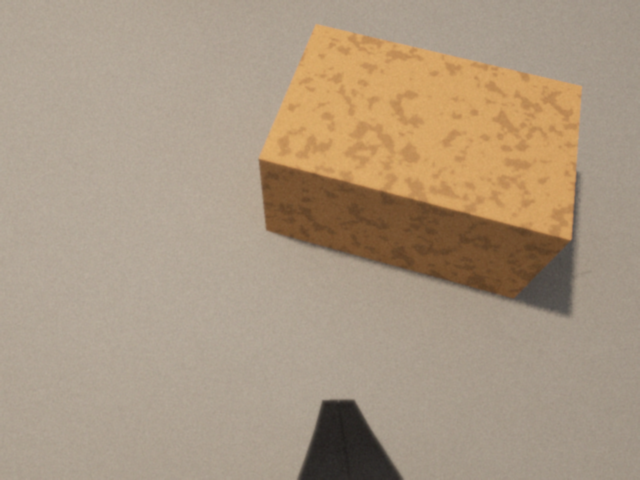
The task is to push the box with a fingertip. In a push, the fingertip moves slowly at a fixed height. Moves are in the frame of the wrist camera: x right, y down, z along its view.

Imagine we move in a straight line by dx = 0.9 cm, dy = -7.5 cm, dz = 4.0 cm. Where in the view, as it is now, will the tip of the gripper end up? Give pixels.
(360, 142)

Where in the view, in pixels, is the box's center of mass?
(415, 162)

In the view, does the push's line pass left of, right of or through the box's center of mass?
Left of it

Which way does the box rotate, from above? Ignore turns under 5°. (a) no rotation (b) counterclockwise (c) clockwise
c

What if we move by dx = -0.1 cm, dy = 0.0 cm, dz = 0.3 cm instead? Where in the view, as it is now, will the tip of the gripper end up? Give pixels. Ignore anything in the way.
(332, 416)

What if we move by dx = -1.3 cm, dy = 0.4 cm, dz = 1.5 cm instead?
(286, 415)
